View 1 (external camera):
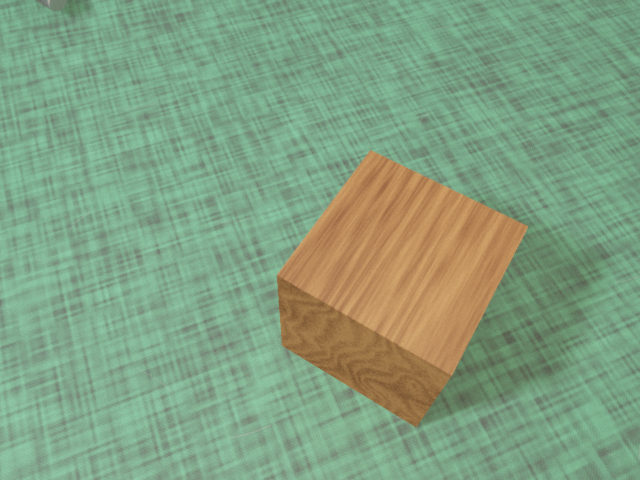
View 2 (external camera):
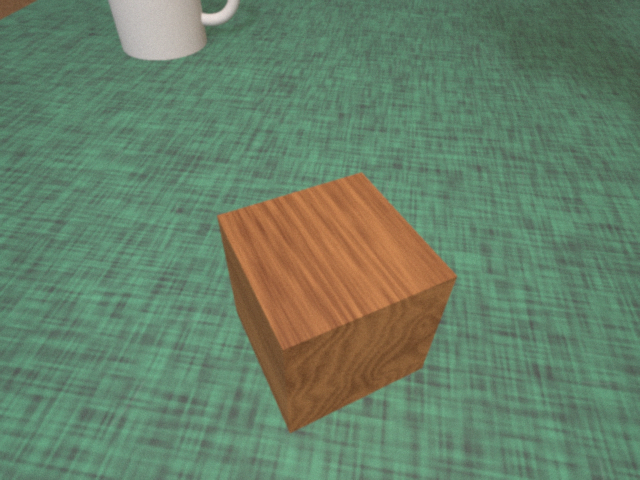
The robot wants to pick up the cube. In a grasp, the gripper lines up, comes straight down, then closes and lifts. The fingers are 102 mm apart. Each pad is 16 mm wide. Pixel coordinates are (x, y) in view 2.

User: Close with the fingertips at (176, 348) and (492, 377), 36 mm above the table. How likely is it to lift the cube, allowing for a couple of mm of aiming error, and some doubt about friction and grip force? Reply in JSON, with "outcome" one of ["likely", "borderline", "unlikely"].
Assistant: {"outcome": "unlikely"}
